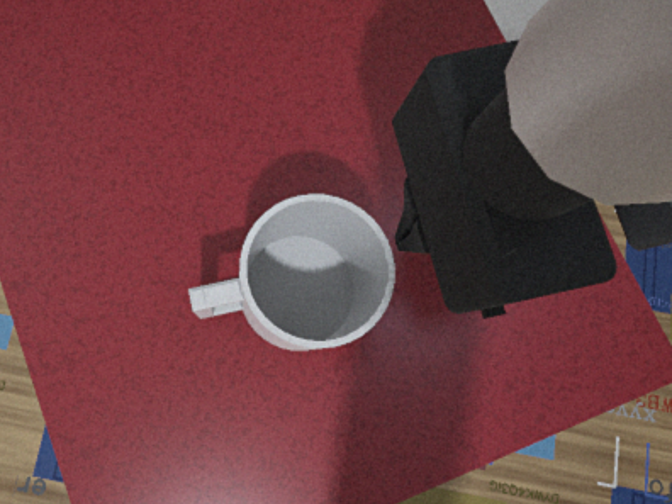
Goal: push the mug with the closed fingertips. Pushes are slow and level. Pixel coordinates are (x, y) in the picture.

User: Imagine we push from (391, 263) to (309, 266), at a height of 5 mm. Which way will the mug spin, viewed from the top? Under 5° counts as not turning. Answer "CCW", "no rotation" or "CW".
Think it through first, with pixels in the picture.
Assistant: In the picture, it goes mostly left.
The center of mass is at (295, 284). Projected to the push's height, it's at (290, 291).
The push's line passes above the center of mass.
Pushing left, above the center of mass, turns it counterclockwise.
Answer: CCW
